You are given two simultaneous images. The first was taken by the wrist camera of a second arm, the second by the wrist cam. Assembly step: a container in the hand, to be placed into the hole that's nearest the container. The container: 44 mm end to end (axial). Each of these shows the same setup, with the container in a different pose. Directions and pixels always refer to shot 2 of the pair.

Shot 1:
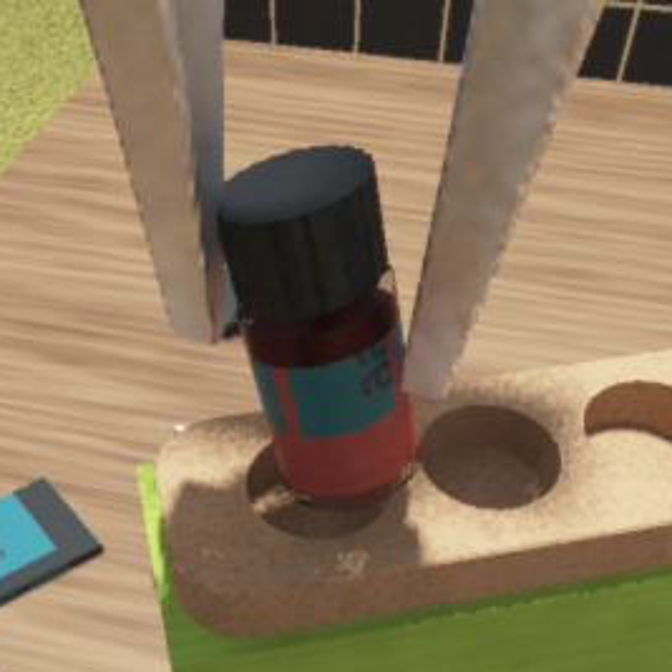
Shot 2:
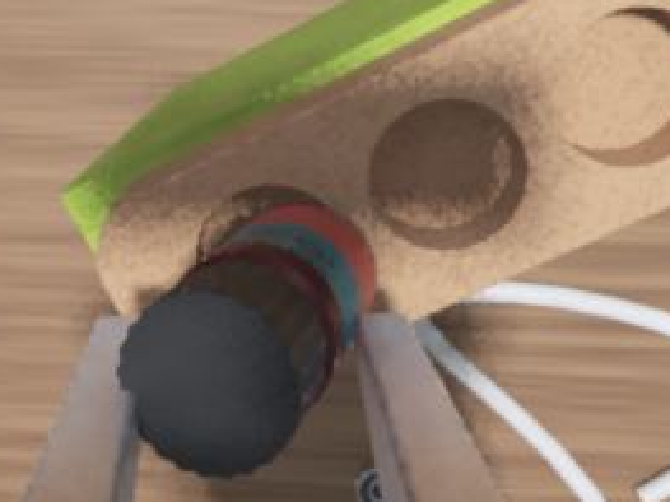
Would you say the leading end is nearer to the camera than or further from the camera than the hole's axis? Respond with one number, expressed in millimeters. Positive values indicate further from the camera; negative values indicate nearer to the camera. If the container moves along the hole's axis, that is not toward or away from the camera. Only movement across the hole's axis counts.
0.4
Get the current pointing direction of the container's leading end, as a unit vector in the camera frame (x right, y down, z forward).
[0.30, -0.14, 0.94]

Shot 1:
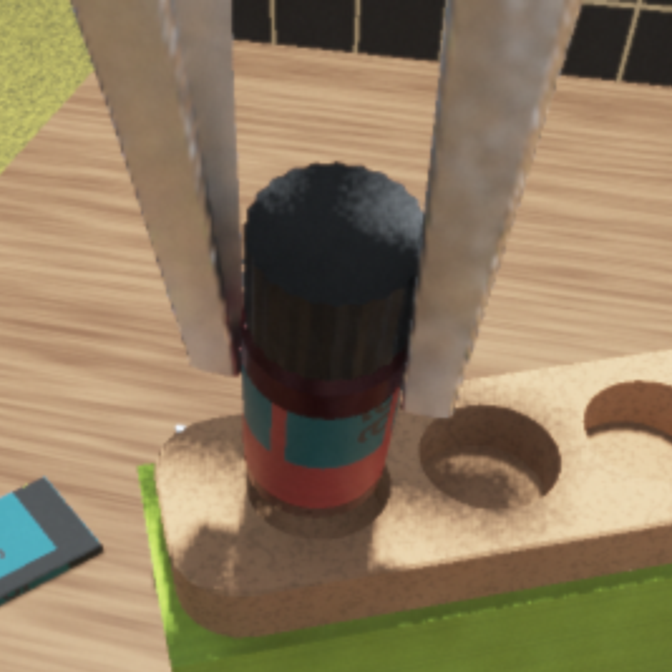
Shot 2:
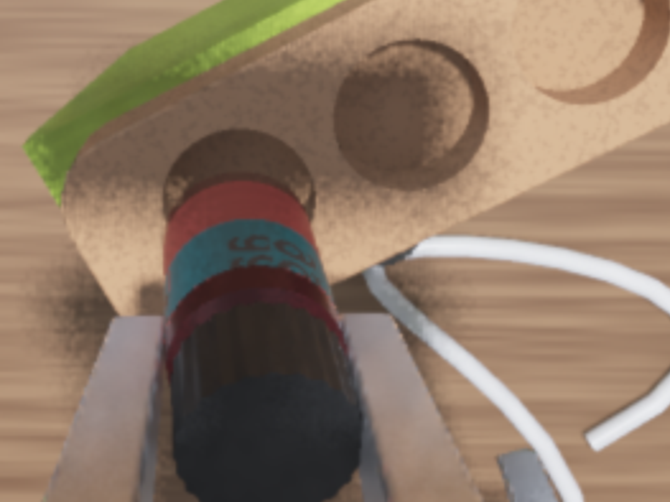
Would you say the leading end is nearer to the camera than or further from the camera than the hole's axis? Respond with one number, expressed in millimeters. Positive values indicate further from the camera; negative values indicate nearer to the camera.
2.0
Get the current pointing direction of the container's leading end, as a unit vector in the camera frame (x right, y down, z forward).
[-0.10, -0.43, 0.90]
